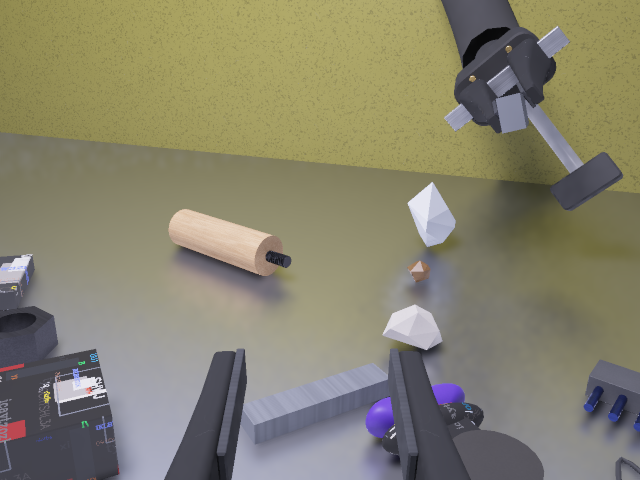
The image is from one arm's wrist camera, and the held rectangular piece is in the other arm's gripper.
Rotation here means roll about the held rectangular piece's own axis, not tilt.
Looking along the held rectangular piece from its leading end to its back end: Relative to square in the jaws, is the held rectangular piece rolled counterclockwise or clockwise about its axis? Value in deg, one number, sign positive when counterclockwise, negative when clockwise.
-25
